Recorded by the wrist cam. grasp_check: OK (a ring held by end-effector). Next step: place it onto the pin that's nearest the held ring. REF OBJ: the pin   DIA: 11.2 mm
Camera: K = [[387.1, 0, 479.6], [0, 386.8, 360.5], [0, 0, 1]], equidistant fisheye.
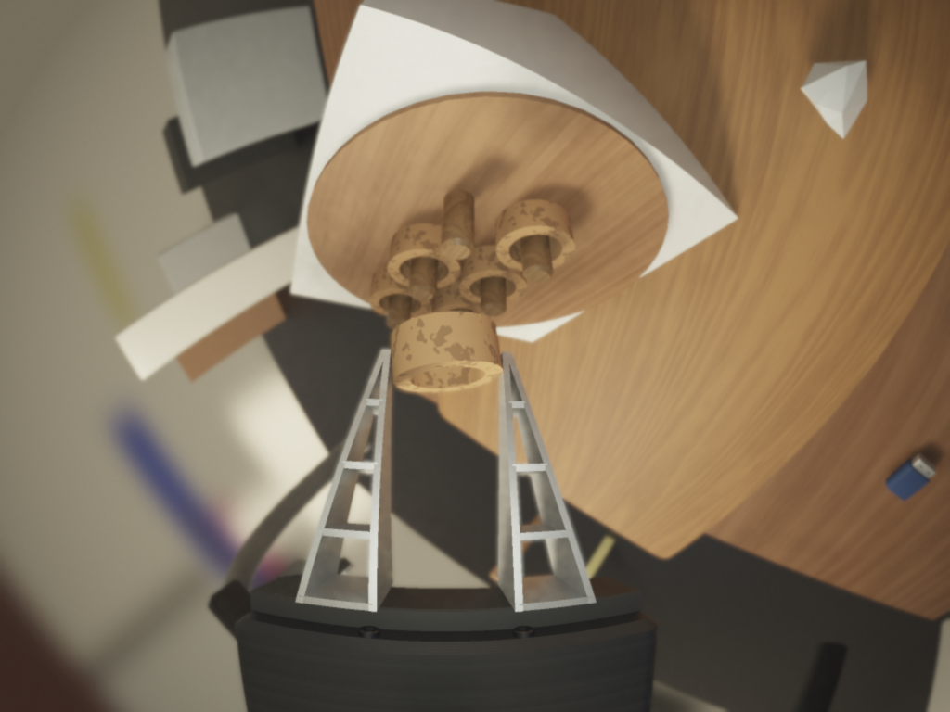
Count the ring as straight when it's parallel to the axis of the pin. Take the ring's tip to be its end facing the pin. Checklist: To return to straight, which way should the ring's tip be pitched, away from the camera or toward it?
The tip should be pitched 2° away from the camera.

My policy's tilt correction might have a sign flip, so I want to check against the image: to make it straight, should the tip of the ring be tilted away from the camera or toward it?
The tip should be tilted away from the camera.

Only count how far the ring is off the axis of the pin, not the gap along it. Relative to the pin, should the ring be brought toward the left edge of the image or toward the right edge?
It should be brought toward the right edge.

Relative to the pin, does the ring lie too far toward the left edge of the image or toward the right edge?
It lies too far toward the left edge.

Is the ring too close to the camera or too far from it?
Too close

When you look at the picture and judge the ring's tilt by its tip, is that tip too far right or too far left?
The tip is too far left.

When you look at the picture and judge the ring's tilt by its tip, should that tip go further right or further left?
The tip should go further right.
